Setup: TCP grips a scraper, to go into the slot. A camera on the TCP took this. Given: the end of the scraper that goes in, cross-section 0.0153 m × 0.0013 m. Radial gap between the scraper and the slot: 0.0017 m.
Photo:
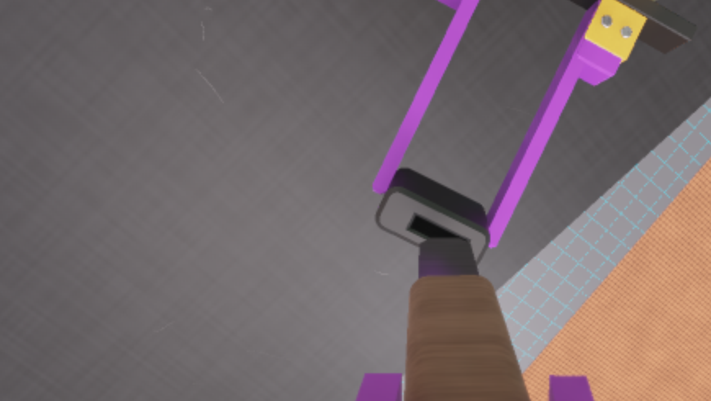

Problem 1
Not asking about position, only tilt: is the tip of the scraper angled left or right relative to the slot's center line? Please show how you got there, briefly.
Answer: Tip at (444, 239)
50 mm back along its center line: (450, 288)
If it were straight, that would be at (442, 292)
The difference has a component of 8.4 px right
At about 4.17 px/mm, that's 8.4 / 4.17 = 2.0 mm
Its back end leans asin(2.0 / 50) = 2° that way, so its tip points left
Answer: left

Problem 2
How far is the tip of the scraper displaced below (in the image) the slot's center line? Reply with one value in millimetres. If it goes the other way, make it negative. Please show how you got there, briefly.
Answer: Tip at (444, 239), slot at (438, 234)
Gap along the axis ≈ 11.4 mm
Pushed straight in, it lands at (444, 230)
Its miss has a component of 4.4 px up in the image
Scale that way ≈ 3.01 px/mm
Offset = 4.4 / 3.01 = 1.5 mm
Answer: -1.5

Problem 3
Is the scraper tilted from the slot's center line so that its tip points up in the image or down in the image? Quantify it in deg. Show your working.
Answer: Tip at (444, 239)
50 mm back along its center line: (450, 288)
If it were straight, that would be at (442, 292)
The difference has a component of 3.7 px up in the image
At about 3.95 px/mm, that's 3.7 / 3.95 = 0.9 mm
Its back end leans asin(0.9 / 50) = 1° that way, so its tip points down in the image
Answer: 1° down

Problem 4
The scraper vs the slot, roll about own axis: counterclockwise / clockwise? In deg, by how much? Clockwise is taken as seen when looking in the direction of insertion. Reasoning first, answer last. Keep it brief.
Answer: Across its tip, its midline runs from (429, 239) to (458, 239)
Matched to the slot, that would run from (430, 232) to (457, 245)
So it's rolled about 27° counterclockwise
Answer: 27° counterclockwise

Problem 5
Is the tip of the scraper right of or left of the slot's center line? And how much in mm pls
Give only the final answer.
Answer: 1.9 mm right
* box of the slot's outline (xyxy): [409, 215, 467, 253]
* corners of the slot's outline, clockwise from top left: (415, 215), (467, 241), (460, 253), (409, 228)
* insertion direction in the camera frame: [-0.03, -0.28, 0.96]
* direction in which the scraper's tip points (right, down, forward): [-0.07, -0.26, 0.96]
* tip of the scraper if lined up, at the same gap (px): (437, 243)
